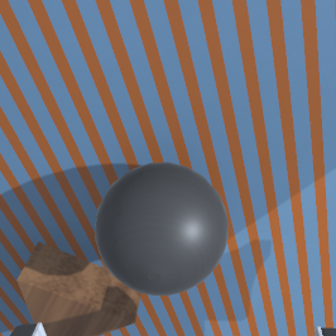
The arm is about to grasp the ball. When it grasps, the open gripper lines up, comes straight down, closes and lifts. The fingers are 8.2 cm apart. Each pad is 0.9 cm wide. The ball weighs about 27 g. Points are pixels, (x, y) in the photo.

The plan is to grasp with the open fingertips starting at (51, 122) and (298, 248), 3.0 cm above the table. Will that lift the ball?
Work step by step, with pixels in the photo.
Way in: clear.
The fingers overlap it by 0.5 cm from their tips.
They meet a corner or a slope.
That's too steep for friction to hold.
Answer: No
